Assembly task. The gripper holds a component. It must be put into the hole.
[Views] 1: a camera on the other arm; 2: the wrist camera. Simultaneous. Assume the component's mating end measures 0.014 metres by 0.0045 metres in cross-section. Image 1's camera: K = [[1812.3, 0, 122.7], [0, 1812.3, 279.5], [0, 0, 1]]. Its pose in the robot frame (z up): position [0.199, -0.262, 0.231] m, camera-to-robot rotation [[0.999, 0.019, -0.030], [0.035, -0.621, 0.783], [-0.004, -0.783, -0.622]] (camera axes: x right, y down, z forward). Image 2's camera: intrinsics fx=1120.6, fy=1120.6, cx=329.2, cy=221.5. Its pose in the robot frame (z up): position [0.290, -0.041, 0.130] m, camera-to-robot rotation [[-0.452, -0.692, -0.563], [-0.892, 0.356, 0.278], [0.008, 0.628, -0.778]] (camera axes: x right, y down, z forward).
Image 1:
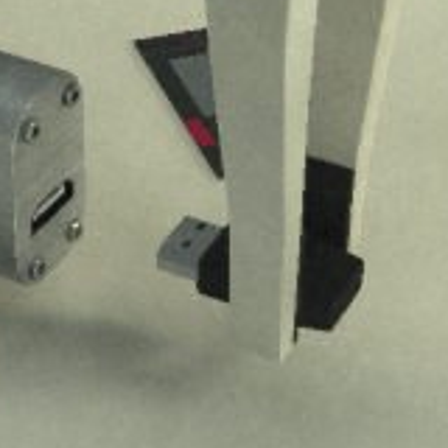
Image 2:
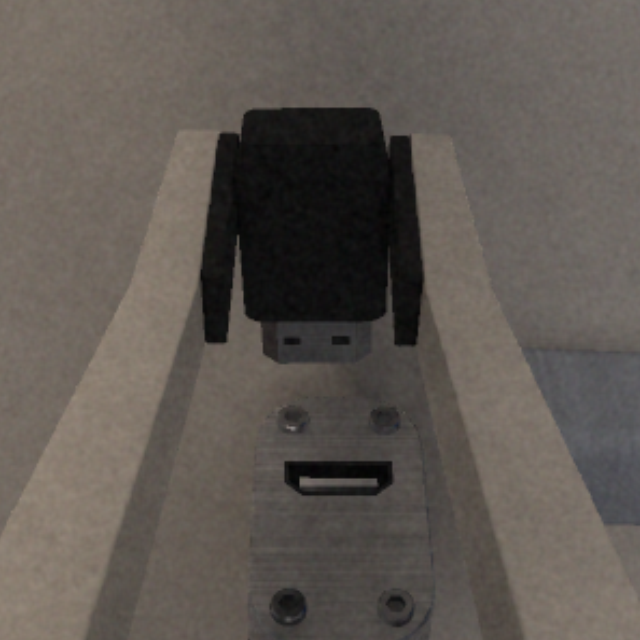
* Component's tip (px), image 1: [173, 238]
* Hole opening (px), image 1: [52, 204]
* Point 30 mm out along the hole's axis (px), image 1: [191, 252]
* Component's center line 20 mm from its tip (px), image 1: [270, 270]
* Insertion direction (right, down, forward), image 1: [-0.86, -0.31, 0.40]
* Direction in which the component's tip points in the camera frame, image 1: [-0.88, -0.30, 0.36]
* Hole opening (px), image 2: [338, 478]
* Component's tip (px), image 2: [317, 352]
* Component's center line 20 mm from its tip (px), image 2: [314, 231]
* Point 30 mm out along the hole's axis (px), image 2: [345, 327]
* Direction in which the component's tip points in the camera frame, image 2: [0.01, 0.79, 0.62]
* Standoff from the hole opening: 24.2 mm
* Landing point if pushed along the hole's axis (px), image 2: [314, 471]
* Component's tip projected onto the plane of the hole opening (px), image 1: [62, 200]

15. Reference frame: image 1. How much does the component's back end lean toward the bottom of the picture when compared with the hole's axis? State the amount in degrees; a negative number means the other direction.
-1

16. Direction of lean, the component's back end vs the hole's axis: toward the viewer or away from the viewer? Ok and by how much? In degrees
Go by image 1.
Away, 2°

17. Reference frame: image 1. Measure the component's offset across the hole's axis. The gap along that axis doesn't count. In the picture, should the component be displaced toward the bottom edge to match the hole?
Yes

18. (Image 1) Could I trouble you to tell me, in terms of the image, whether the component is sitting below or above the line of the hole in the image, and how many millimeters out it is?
Above, 1.3 mm
